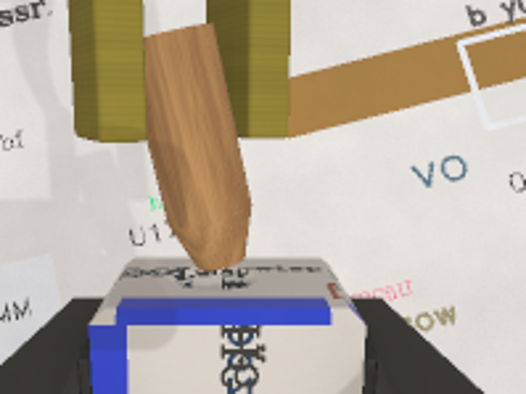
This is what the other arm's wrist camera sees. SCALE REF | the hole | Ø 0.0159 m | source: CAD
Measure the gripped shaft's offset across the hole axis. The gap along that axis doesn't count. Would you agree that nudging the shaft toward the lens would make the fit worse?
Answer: Yes
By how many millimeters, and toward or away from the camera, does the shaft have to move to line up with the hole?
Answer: 19.2 mm away from the camera.
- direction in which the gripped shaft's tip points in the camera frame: [0.22, 0.93, 0.29]
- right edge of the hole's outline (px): (254, 277)
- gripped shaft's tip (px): (221, 262)
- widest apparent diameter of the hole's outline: 78 px
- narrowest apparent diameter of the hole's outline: 19 px
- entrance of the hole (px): (215, 277)
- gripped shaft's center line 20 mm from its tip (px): (194, 149)
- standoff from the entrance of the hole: 7.4 mm
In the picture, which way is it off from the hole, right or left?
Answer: right
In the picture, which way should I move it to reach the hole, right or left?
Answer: left
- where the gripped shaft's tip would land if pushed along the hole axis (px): (221, 303)
